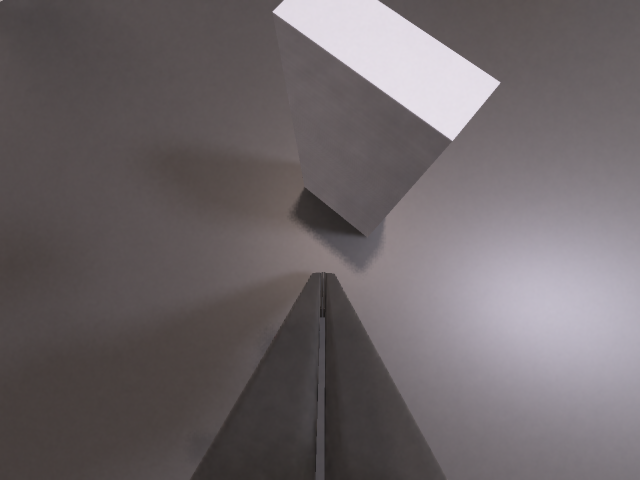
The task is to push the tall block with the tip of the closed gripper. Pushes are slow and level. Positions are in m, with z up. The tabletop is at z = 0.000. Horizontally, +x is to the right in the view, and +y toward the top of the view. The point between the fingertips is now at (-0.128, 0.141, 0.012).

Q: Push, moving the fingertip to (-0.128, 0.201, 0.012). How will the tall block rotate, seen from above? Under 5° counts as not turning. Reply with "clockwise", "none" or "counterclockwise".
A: clockwise
